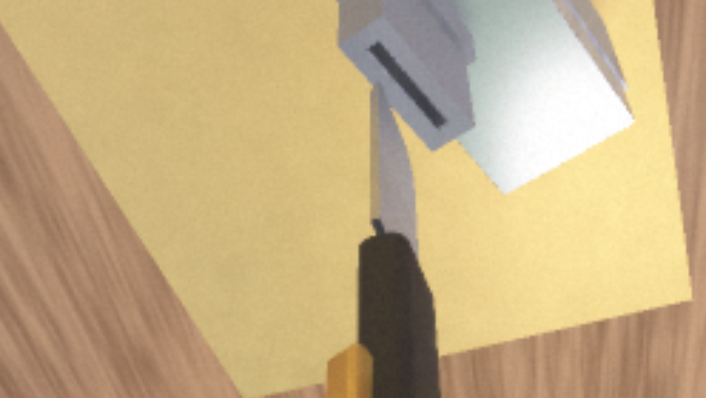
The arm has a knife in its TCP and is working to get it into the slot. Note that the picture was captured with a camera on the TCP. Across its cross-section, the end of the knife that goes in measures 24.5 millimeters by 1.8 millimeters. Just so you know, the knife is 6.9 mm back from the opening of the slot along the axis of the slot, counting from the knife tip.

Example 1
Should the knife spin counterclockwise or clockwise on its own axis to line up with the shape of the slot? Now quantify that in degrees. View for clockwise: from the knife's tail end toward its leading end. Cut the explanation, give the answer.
counterclockwise, 19°

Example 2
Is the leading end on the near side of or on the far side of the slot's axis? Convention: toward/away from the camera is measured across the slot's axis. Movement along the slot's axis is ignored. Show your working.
Leading end at (392, 116), slot at (408, 88)
Gap along the axis ≈ 6.9 mm
Pushed straight in, it lands at (391, 98)
Its miss has a component of 10.3 px to the far side
Scale that way ≈ 3.85 px/mm
Offset = 10.3 / 3.85 = 2.7 mm
Answer: far side

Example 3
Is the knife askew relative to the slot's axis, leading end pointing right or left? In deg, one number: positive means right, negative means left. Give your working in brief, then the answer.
Leading end at (392, 116)
50 mm back along its center line: (397, 275)
If it were straight, that would be at (397, 275)
The difference has a component of 0.0 px right
At about 5.65 px/mm, that's 0.0 / 5.65 = 0.0 mm
Its tail end leans asin(0.0 / 50) = 0° that way
Answer: 0

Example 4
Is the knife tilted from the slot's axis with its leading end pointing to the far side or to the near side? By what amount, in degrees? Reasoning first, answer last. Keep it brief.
If it were straight, the knife would be seen about 34° from end-on
It's seen about 34° from end-on
Its tail end leans 34 - 34 = 0°
Answer: 0°

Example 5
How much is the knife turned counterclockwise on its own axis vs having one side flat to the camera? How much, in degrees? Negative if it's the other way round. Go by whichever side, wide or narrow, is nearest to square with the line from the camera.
17

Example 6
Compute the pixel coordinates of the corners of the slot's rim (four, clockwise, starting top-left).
(367, 50), (378, 42), (447, 123), (437, 129)

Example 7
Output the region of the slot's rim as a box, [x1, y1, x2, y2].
[367, 42, 447, 129]

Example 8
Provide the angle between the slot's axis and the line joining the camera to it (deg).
33°

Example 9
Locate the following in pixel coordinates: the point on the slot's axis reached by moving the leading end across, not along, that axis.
(409, 105)
